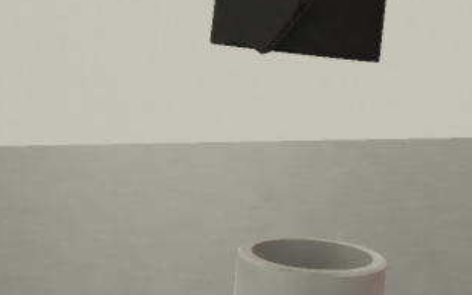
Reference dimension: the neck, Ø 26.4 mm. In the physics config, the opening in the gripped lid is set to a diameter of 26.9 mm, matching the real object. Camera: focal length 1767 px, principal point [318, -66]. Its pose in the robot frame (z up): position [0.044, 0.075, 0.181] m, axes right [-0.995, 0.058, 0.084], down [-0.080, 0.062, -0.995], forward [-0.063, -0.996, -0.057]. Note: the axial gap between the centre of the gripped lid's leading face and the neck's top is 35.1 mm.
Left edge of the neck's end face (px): [240, 248]
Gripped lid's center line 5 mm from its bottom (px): [297, 24]
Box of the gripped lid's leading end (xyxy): [210, 43, 379, 62]
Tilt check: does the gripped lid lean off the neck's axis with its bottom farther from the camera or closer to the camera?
Closer
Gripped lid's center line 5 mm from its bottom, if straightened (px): [296, 24]
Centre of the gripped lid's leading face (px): [294, 52]
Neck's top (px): [312, 254]
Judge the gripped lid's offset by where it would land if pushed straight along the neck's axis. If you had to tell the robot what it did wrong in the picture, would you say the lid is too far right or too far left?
I'd say it's too far left.
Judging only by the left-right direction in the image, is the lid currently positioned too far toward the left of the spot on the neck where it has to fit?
Yes
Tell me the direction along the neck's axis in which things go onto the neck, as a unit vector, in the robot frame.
[0.00, 0.00, -1.00]
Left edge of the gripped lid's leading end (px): [209, 43]
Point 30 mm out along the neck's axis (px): [326, 84]
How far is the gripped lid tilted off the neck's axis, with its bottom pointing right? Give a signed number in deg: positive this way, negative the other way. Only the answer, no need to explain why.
-2
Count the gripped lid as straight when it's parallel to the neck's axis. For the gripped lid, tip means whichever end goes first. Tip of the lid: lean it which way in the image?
Right
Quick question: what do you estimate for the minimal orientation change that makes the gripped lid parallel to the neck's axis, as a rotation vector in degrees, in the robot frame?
[-8, 2, 0]
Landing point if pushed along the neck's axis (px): [277, 252]
